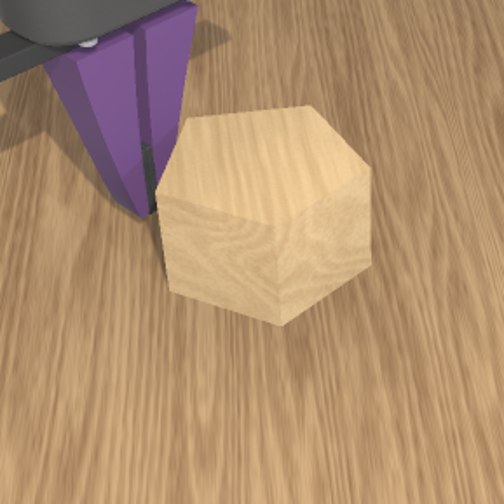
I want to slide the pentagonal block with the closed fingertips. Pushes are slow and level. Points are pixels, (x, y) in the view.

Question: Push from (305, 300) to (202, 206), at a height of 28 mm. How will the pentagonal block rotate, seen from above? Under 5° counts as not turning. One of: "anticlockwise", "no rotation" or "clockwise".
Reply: clockwise
